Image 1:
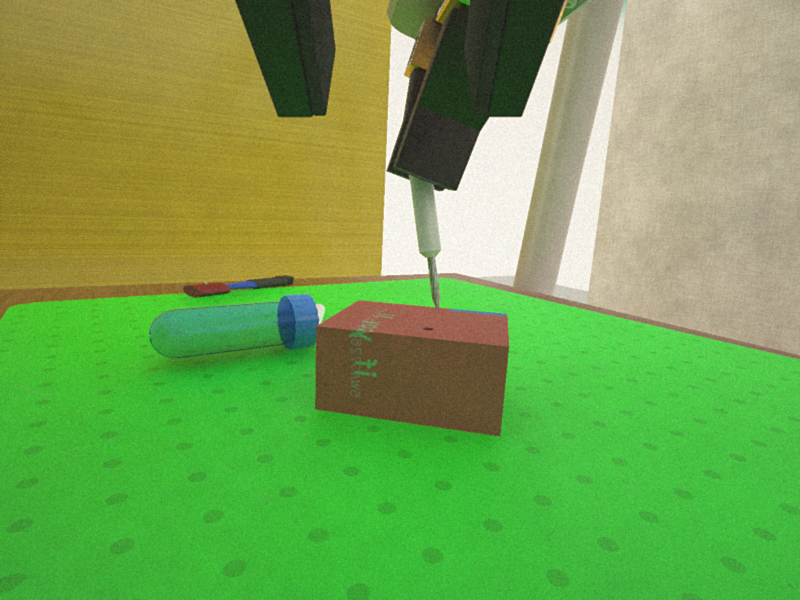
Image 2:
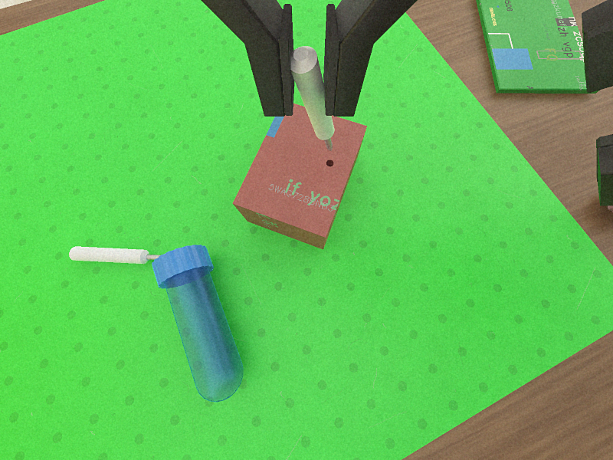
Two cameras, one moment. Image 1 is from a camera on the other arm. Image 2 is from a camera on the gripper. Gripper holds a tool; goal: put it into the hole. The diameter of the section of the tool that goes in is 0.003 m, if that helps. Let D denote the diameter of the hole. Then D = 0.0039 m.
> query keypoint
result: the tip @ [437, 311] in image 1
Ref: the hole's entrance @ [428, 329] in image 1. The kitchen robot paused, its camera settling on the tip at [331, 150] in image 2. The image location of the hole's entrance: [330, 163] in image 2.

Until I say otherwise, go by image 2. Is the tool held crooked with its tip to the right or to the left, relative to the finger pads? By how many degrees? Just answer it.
12° right
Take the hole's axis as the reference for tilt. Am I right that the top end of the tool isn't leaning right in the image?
Yes
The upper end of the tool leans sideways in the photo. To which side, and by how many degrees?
Left, 10°
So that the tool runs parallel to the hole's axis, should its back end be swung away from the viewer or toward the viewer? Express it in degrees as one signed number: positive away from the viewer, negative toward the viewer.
10
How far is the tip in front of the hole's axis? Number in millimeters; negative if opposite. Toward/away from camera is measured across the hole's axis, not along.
-3.0
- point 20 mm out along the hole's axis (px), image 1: [431, 272]
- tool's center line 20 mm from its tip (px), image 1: [430, 253]
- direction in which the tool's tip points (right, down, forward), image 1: [0.13, 0.99, 0.03]
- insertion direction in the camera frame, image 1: [-0.05, 0.98, 0.20]
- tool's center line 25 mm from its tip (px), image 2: [323, 125]
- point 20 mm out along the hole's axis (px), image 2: [332, 140]
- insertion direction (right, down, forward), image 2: [0.01, 0.28, 0.96]
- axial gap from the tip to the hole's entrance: 6.5 mm
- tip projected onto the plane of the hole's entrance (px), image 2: [330, 157]
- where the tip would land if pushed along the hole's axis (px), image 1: [436, 329]
